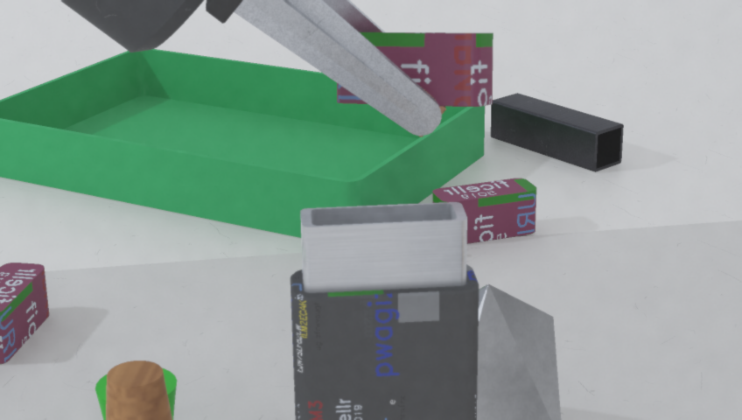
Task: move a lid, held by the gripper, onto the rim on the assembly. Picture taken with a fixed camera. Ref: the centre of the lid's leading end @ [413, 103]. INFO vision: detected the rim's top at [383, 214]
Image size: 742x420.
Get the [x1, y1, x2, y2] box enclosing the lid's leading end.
[336, 100, 491, 106]
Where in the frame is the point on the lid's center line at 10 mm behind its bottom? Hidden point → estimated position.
[414, 67]
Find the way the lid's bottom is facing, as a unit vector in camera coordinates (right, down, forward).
[0.00, 0.99, 0.13]
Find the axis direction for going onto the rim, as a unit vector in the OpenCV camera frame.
[0.01, 0.93, 0.37]
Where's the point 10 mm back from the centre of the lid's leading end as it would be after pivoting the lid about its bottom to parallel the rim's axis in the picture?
[413, 69]
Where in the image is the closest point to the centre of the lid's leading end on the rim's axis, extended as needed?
[383, 198]
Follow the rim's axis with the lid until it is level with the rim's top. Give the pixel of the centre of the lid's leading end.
[413, 117]
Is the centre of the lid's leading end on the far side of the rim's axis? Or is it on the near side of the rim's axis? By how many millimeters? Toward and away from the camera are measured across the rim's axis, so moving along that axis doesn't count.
far side, 73 mm
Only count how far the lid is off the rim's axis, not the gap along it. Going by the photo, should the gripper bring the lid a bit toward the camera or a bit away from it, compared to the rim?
A bit toward the camera, 73 mm.
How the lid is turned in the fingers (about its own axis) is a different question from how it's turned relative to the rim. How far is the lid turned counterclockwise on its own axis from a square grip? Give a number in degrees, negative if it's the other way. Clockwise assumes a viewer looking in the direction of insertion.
-30
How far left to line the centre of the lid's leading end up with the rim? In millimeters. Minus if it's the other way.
8
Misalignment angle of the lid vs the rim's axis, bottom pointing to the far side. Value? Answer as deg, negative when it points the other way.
-14
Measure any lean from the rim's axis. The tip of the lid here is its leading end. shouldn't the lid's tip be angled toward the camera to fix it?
no
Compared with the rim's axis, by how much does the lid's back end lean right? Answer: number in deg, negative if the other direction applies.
1
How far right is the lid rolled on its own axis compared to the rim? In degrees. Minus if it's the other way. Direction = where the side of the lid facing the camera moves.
-29
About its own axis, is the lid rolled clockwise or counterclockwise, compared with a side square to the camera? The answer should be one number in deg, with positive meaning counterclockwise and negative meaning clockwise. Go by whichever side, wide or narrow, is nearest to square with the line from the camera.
-23
